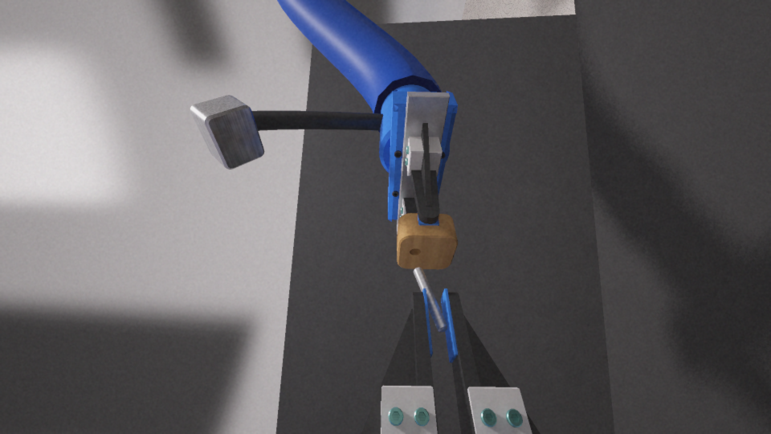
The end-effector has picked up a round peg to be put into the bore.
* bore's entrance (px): x=415, y=252
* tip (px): x=417, y=269
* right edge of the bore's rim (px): x=420, y=251
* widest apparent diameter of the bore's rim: 11 px
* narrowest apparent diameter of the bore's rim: 7 px
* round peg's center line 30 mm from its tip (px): x=442, y=328
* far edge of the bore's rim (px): x=415, y=255
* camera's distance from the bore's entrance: 14.4 cm
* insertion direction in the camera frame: [0.01, -0.71, 0.70]
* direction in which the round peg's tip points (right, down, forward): [-0.28, -0.69, 0.66]
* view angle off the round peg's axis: 61°
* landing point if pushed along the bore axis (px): x=415, y=251
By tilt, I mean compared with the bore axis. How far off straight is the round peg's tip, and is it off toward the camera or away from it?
3°, toward the camera
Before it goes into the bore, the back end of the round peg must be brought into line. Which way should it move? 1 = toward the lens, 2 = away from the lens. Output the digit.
1
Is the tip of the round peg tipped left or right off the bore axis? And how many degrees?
left, 16°
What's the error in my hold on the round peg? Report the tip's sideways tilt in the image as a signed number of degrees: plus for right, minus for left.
-16°
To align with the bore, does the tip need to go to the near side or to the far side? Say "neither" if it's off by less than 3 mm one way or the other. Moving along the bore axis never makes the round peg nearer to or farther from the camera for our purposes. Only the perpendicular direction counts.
neither
